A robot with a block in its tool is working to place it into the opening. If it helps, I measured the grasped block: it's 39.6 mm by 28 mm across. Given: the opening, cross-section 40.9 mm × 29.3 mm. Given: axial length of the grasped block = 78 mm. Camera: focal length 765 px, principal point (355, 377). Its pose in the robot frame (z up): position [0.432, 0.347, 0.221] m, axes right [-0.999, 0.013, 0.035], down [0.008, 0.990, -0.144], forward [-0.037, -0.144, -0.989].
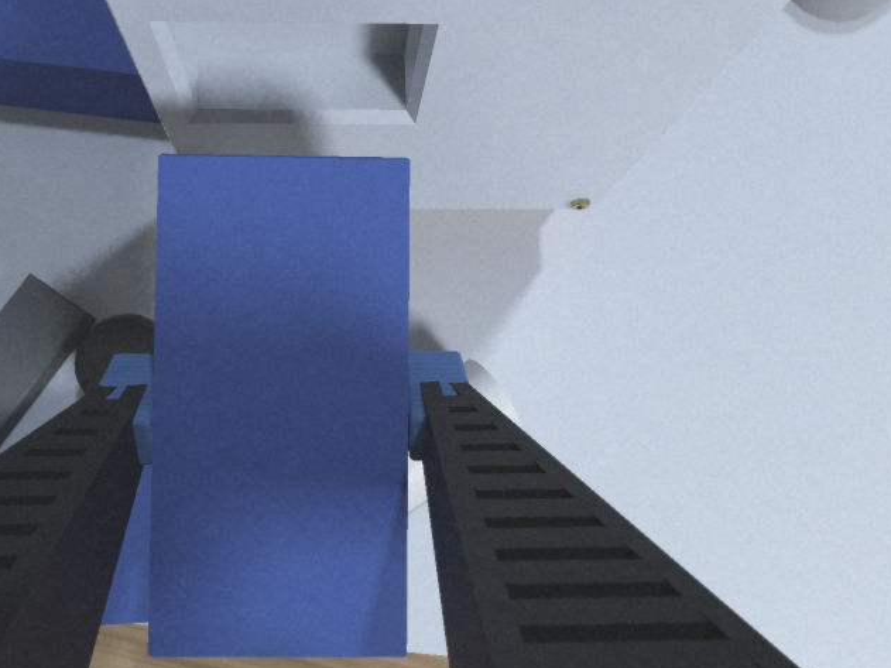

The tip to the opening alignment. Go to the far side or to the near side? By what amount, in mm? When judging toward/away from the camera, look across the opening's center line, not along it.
near side, 2.1 mm
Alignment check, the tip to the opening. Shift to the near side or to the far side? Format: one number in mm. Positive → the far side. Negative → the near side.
-2.1
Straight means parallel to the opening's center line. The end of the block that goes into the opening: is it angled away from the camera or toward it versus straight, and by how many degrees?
Toward the camera, 6°
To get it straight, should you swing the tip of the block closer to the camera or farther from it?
farther
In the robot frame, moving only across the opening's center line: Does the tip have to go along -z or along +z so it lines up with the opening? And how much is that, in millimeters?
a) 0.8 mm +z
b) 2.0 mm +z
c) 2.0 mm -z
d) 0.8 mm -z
b
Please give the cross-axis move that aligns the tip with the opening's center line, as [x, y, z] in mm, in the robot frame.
[-1.7, 0.0, 2.0]
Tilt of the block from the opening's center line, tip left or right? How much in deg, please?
right, 1°
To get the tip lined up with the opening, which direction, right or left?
right
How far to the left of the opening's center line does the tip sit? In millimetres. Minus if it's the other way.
1.6
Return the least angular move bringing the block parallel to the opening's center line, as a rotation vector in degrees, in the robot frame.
[6, 0, 1]
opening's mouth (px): (299, 79)
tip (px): (290, 181)
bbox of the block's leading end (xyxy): [162, 153, 406, 203]
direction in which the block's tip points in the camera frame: [0.01, -1.00, 0.04]
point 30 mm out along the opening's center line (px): (299, 243)
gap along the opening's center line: 18.0 mm
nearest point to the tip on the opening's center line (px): (299, 176)
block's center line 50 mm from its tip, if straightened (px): (290, 467)
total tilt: 6°
